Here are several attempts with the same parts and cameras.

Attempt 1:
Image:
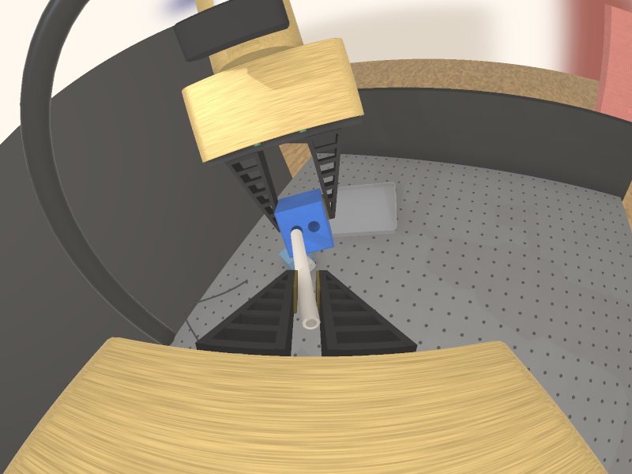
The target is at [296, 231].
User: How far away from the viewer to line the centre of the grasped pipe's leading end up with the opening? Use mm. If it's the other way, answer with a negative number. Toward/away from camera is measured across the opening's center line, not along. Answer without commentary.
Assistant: 1.8

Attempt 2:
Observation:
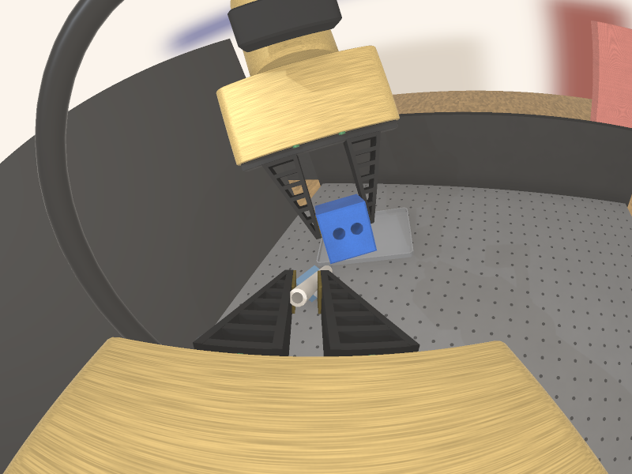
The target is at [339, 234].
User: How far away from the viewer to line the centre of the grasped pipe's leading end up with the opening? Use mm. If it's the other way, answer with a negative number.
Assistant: -23.2

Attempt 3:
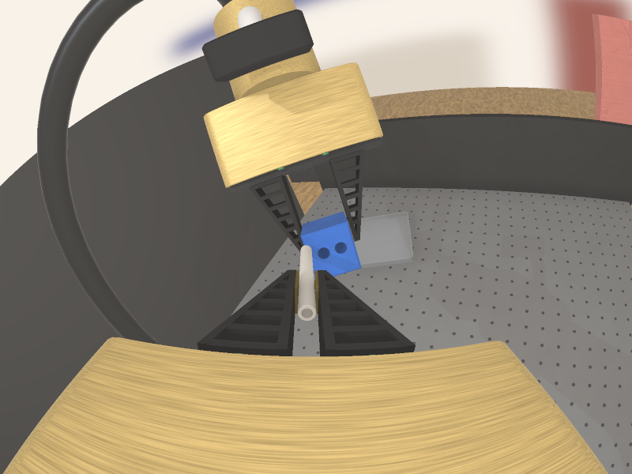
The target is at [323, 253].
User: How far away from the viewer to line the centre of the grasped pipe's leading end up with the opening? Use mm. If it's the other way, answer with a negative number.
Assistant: 3.0

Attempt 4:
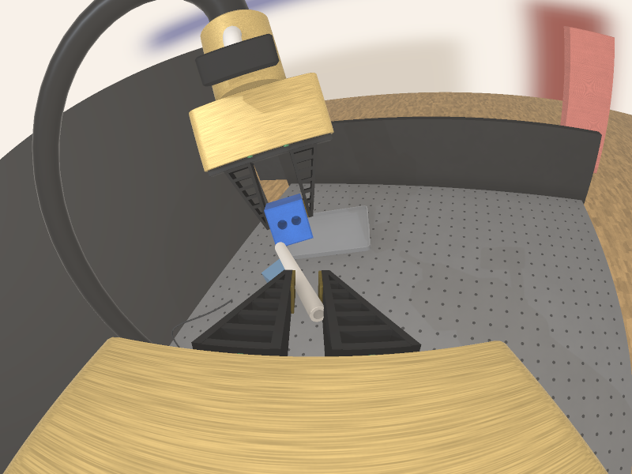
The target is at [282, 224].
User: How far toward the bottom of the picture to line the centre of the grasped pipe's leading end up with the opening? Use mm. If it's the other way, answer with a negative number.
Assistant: -1.4

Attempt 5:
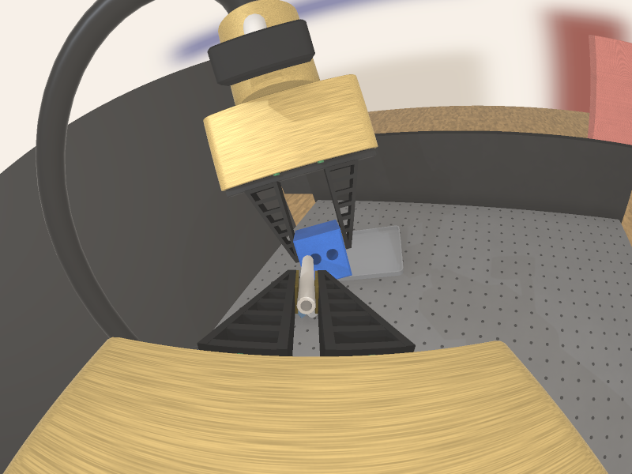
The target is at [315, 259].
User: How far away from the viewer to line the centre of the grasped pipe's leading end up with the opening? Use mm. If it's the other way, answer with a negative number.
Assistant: 0.6

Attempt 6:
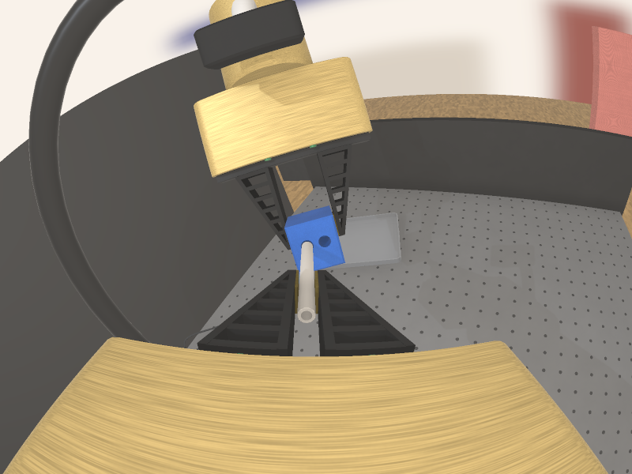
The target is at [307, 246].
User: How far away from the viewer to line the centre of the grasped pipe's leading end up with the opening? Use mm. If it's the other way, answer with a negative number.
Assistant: 0.0

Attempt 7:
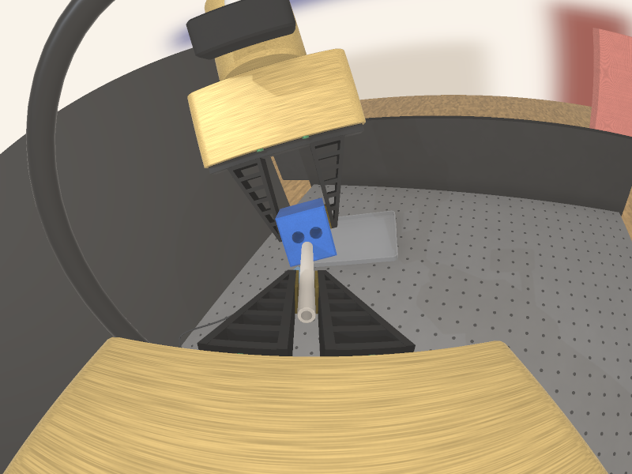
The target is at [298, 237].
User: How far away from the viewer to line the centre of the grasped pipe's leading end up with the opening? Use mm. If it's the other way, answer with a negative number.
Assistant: -6.2

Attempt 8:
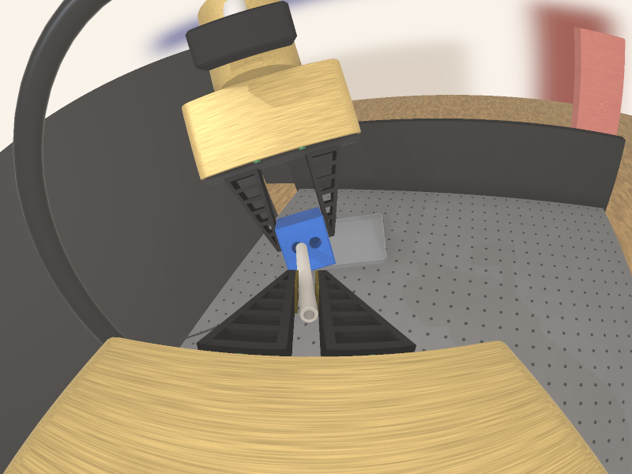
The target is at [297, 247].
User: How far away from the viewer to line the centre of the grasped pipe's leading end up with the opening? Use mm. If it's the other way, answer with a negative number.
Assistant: 0.0
